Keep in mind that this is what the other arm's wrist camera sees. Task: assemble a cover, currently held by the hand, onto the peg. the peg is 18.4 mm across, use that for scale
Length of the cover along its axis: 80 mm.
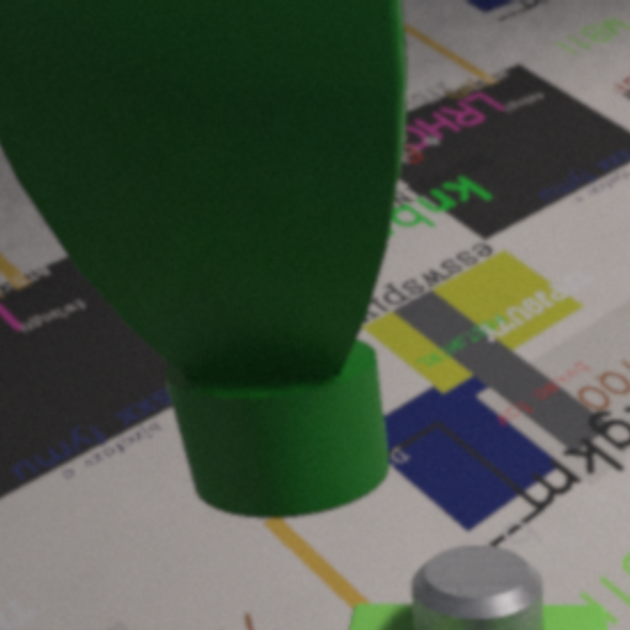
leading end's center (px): [293, 475]
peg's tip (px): [477, 569]
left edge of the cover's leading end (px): [195, 483]
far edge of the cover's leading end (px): [297, 439]
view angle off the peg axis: 60°
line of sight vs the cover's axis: 67°
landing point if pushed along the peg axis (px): [305, 545]
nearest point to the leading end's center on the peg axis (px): [475, 498]

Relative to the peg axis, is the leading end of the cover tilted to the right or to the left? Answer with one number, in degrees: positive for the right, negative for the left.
1

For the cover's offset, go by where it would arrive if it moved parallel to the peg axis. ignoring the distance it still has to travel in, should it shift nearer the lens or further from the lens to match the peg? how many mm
nearer the lens, 10.6 mm

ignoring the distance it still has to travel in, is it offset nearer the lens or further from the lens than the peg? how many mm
further from the lens, 10.6 mm
